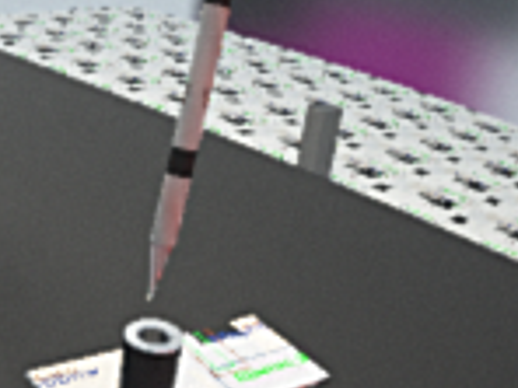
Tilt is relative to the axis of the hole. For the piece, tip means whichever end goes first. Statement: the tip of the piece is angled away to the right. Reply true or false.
false
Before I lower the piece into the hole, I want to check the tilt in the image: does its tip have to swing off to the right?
Yes
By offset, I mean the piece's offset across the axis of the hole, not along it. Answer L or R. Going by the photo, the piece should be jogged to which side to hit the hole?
R
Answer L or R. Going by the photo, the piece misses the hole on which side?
L
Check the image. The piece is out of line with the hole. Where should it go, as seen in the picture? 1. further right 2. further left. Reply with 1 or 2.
1
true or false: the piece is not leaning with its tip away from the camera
true
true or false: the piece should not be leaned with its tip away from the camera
false
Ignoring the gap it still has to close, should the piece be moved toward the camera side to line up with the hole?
Yes
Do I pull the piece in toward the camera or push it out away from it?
Pull it in toward the camera, 5 mm.
